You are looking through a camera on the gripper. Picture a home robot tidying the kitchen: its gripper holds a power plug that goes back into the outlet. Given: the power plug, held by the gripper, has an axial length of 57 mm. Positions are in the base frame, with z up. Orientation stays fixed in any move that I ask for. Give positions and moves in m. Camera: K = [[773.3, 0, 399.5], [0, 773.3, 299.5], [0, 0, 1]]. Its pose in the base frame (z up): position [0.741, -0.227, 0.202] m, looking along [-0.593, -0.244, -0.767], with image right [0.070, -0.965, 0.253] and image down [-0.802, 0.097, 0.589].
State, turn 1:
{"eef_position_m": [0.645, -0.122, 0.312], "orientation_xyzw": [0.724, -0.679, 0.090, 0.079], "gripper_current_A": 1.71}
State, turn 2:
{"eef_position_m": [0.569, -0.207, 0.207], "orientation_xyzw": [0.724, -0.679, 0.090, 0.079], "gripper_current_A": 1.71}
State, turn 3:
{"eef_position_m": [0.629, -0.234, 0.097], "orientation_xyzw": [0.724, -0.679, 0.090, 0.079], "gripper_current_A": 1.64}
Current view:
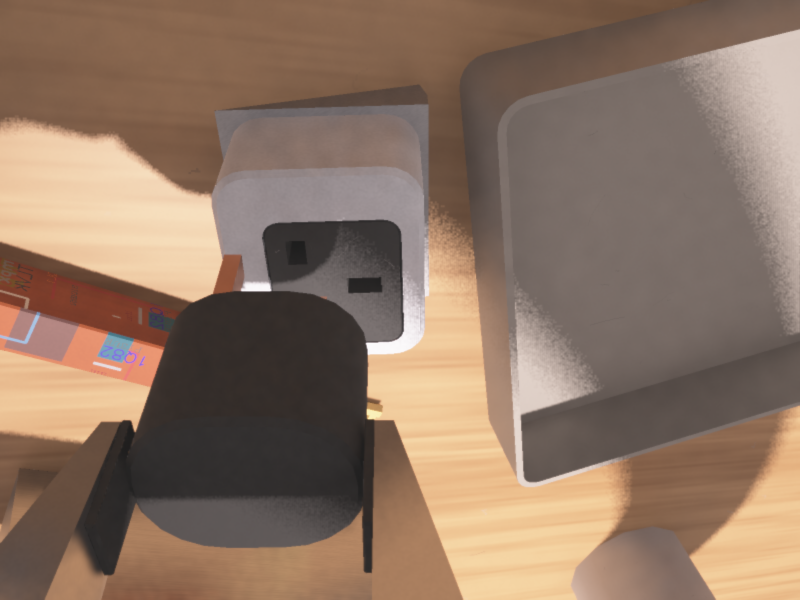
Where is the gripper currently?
[0.629, -0.234, 0.097]
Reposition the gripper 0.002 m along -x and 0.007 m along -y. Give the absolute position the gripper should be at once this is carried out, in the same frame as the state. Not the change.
[0.627, -0.241, 0.097]
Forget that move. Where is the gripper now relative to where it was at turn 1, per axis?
[-0.016, -0.112, -0.215]
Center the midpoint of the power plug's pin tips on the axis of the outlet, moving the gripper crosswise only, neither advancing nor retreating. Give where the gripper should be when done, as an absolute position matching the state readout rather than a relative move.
[0.622, -0.247, 0.100]
